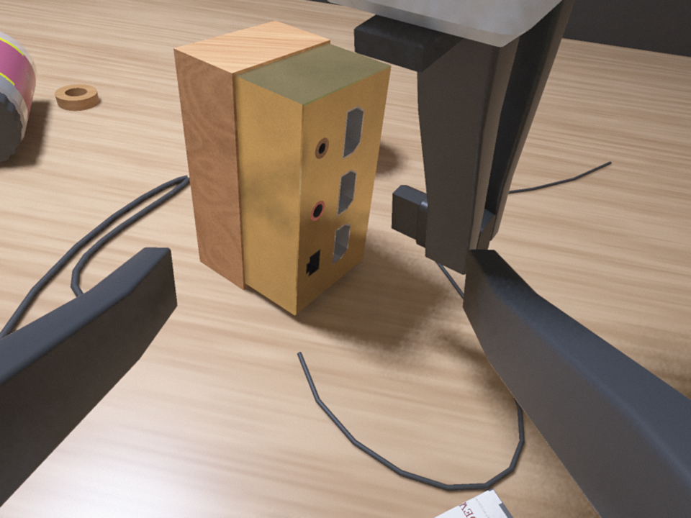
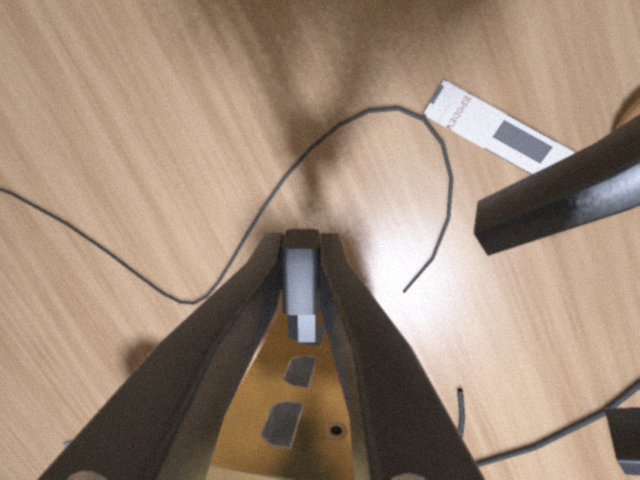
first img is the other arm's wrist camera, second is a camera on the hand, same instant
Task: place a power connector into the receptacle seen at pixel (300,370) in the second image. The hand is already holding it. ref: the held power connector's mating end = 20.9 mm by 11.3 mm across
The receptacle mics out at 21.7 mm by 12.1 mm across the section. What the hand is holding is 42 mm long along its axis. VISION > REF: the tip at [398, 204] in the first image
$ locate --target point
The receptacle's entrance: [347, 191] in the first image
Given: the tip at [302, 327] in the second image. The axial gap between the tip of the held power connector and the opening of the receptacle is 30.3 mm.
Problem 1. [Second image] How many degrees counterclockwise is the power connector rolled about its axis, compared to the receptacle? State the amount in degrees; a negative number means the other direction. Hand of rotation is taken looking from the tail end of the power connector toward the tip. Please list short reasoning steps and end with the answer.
Across its tip, its midline runs from [289, 327] to [315, 327]
Matched to the receptacle, that would run from [290, 326] to [315, 329]
So it's rolled about 10° counterclockwise
=> +10
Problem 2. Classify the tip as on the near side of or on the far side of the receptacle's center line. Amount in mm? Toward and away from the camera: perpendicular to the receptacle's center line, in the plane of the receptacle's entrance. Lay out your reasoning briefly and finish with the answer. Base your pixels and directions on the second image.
The second image: tip at [302, 327], receptacle at [300, 370]
The first image: tip at [398, 204], receptacle at [347, 191]
Let g be the gap along the axis, d the offset away from the second image's camera, and s the offset to the right in the second image
s ≈ 1.2 mm
In the second image it looks 17.5 mm out along the axis: 0.78 g + 0.63 d = 17.5
In the first image it looks -5.0 mm across the axis (down is positive): 0.62 d + 0.78 s = -5.0
Solving: g = 30.2 mm, d = -9.6 mm
=> 9.6 mm to the near side
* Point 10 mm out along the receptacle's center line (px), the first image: [363, 199]
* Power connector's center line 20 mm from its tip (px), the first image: [437, 221]
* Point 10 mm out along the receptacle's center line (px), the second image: [300, 353]
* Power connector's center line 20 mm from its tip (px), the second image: [301, 286]
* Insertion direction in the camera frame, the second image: [-0.01, 0.95, 0.32]
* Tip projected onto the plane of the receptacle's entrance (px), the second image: [302, 384]
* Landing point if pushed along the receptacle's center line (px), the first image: [344, 178]
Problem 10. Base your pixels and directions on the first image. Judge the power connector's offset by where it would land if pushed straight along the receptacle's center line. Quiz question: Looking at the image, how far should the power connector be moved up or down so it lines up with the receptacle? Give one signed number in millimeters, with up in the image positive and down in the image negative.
-5.1 mm
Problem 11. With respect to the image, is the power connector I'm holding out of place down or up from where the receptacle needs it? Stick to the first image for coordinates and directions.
up
